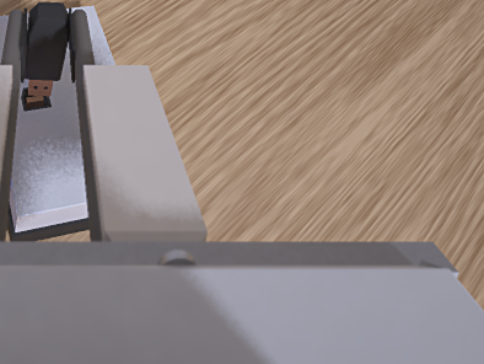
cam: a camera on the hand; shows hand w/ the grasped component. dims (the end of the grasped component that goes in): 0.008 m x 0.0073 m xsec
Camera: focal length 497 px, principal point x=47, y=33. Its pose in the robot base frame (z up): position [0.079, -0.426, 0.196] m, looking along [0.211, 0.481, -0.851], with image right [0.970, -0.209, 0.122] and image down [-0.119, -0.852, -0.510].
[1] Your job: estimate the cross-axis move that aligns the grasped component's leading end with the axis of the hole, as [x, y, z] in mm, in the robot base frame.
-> [-0.2, 2.4, -0.3]
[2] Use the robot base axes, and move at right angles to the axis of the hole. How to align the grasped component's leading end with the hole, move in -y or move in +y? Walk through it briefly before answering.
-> Move right ≈ -1.0 mm, along [0.94, -0.33, 0.04]
Move away from the camera ≈ 2.2 mm, along [0.33, 0.94, -0.12]
y: -1.0 × -0.33 + 2.2 × 0.94 = 2.4 mm
Answer: +y
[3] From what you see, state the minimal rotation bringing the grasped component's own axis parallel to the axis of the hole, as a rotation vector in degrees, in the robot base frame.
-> [0, 0, 0]
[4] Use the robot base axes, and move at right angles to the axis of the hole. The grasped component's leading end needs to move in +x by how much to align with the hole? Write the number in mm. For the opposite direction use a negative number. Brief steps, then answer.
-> Move right ≈ -1.0 mm, along [0.94, -0.33, 0.04]
Move away from the camera ≈ 2.2 mm, along [0.33, 0.94, -0.12]
x: -1.0 × 0.94 + 2.2 × 0.33 = -0.2 mm
Answer: -0.2
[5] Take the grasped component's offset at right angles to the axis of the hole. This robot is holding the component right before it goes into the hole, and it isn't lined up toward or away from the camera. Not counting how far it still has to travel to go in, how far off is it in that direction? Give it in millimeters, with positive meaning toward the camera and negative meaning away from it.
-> +2.2 mm
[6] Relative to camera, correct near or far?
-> Far
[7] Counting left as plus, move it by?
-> 1.0 mm
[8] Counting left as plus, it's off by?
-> -1.0 mm
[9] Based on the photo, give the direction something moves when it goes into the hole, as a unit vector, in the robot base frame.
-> [0.00, -0.13, -0.99]
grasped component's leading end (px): x=39, y=87
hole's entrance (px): x=35, y=97
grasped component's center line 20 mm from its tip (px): x=44, y=55
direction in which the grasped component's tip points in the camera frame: [-0.09, 0.62, 0.78]
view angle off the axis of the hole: 31°
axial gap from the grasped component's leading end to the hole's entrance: 11.2 mm
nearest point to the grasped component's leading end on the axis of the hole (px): x=37, y=81
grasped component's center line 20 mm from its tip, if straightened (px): x=44, y=55
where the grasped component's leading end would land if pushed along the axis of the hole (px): x=37, y=103
